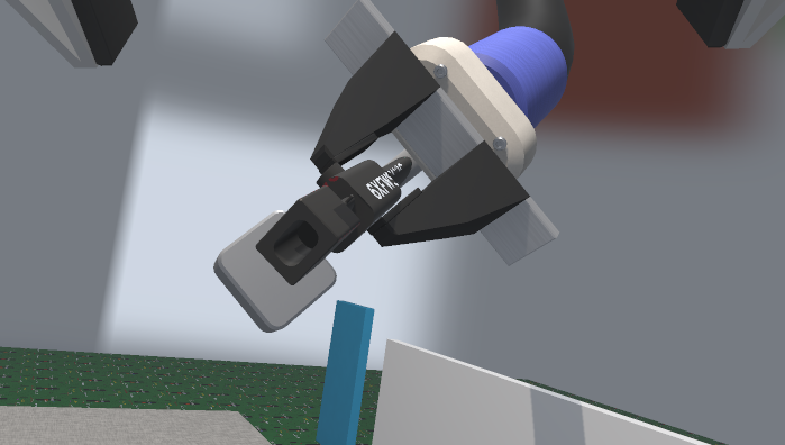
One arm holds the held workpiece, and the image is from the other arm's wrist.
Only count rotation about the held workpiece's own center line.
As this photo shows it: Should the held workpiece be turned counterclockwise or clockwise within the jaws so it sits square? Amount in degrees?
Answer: Clockwise, 5 degrees
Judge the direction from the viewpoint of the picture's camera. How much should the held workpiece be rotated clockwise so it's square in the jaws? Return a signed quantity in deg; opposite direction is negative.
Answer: 5
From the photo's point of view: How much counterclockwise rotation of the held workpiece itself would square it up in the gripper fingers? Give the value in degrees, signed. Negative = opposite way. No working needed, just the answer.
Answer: -5
